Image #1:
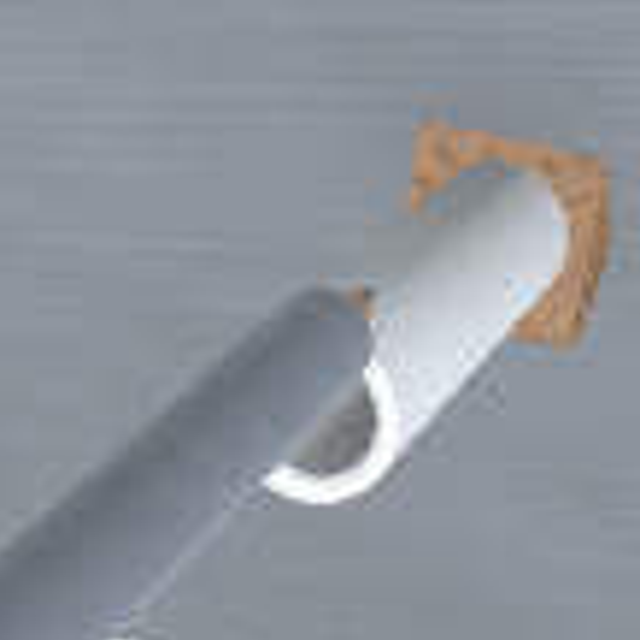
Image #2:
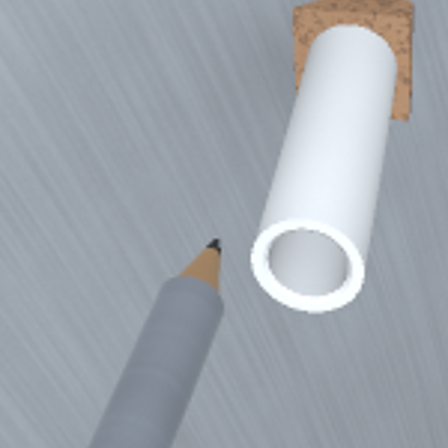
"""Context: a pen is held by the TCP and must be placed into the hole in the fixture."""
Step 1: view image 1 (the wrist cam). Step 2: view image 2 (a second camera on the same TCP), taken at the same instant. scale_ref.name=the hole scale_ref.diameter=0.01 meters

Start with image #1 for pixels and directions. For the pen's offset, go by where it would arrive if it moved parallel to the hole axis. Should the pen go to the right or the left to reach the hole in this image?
The left

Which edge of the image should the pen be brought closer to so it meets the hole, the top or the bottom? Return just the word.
bottom

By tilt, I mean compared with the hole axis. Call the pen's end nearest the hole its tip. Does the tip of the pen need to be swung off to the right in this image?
Yes.

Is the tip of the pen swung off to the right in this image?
No.

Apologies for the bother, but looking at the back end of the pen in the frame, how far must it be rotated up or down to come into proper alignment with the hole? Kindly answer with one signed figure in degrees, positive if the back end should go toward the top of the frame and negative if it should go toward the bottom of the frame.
-2°

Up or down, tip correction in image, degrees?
Up 2°
